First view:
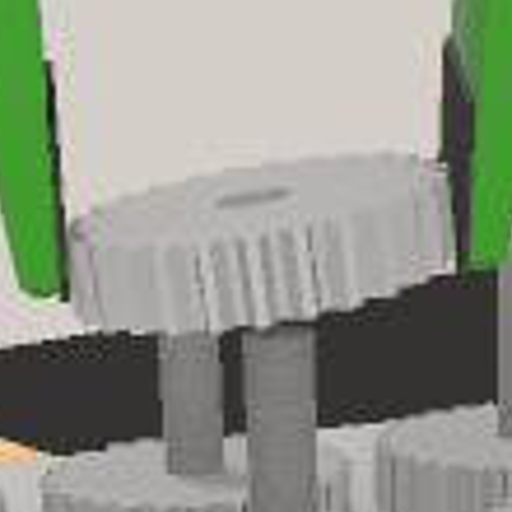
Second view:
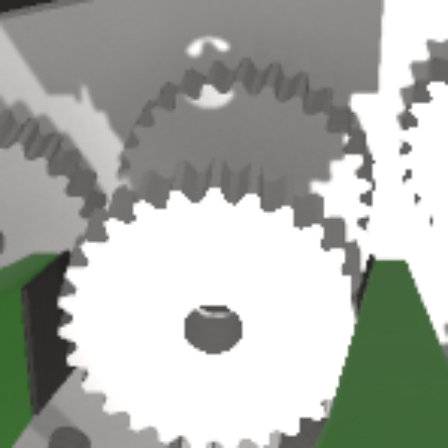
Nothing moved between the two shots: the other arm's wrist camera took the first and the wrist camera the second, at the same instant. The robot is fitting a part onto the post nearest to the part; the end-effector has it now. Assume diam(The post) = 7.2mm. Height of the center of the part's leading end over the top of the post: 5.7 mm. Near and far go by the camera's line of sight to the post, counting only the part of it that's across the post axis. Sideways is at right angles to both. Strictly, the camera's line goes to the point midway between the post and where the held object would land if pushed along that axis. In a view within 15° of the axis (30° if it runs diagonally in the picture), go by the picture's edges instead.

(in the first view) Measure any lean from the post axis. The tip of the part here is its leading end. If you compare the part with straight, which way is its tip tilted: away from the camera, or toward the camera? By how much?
Away from the camera, 3.3 degrees

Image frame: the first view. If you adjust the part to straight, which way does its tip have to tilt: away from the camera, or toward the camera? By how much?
Toward the camera, 3.3 degrees

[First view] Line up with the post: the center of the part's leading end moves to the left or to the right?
right

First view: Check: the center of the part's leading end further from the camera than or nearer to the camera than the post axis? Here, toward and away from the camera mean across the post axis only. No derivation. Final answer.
nearer
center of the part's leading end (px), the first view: [264, 280]
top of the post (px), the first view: [277, 332]
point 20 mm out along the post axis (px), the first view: [270, 121]
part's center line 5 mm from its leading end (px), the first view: [256, 229]
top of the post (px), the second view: [215, 291]
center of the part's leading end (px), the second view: [217, 293]
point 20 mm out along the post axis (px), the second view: [188, 390]
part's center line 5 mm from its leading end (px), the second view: [214, 315]
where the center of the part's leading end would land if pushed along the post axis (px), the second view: [224, 267]
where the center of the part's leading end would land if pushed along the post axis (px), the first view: [266, 339]
